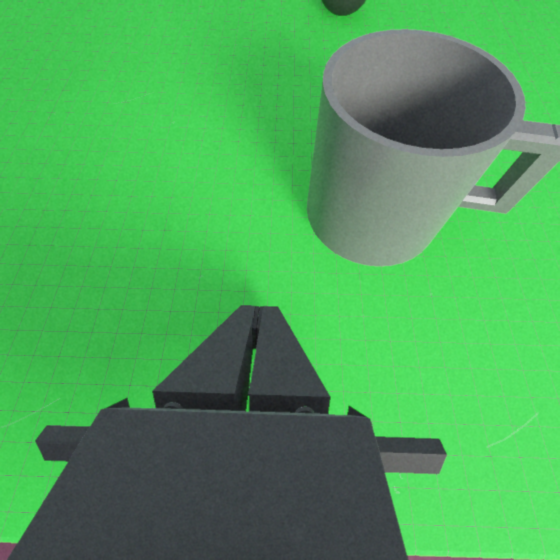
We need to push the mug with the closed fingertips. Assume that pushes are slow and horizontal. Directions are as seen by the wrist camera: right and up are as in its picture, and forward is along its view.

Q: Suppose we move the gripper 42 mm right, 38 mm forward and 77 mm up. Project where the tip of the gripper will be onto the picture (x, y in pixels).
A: (333, 179)

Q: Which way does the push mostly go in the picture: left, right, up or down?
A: up

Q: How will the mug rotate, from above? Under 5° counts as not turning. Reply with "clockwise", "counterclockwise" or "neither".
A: clockwise
